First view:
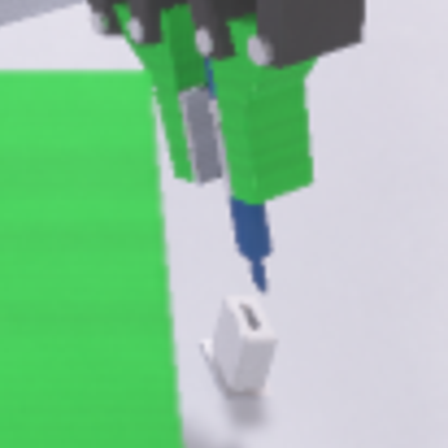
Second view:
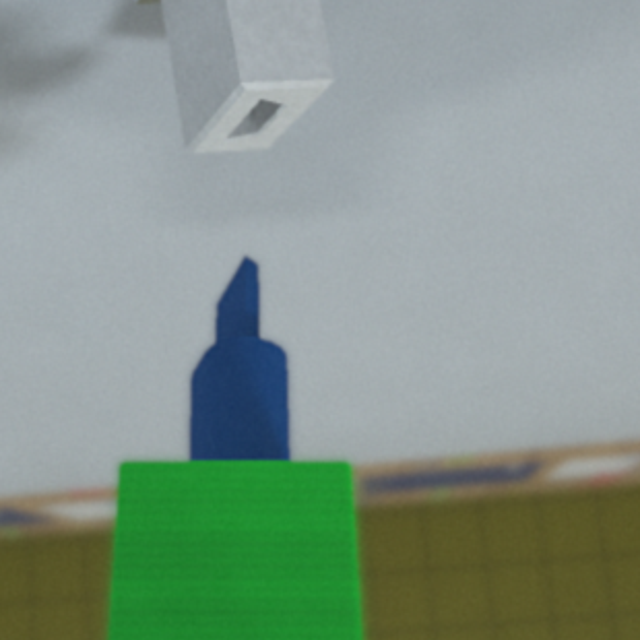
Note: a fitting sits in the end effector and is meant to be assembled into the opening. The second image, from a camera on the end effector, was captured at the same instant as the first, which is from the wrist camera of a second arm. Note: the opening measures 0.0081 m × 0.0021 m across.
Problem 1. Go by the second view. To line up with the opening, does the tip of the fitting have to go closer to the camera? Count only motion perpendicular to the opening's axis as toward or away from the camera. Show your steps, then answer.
The second view: tip at (238, 280), opening at (257, 121)
The first view: tip at (261, 287), opening at (250, 316)
Let g be the gap along the axis, d the offset away from the second view's camera, and s the offset to the right in the second view
s ≈ -3.2 mm
In the second view it looks 11.0 mm out along the axis: 0.95 g + 0.32 d + 0.01 s = 11.0
In the first view it looks 0.4 mm across the axis (right is positive): 0.76 d + 0.65 s = 0.4
Solving: g = 10.5 mm, d = 3.3 mm
Final answer: Yes
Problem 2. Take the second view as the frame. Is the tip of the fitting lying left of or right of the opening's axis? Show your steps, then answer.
Tip at (238, 280), opening at (257, 121)
Gap along the axis ≈ 10.5 mm
Pushed straight in, it lands at (215, 143)
Its miss has a component of 44.6 px left
Scale that way ≈ 13.84 px/mm
Offset = 44.6 / 13.84 = 3.2 mm
Final answer: Left
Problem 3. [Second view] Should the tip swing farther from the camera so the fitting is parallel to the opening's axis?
No
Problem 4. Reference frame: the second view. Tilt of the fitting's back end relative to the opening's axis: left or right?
Left
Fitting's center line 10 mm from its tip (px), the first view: (252, 238)
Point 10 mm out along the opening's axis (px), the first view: (262, 275)
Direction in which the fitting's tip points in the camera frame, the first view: [0.20, 0.96, 0.22]
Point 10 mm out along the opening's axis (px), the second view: (280, 256)
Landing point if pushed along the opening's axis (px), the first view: (249, 331)
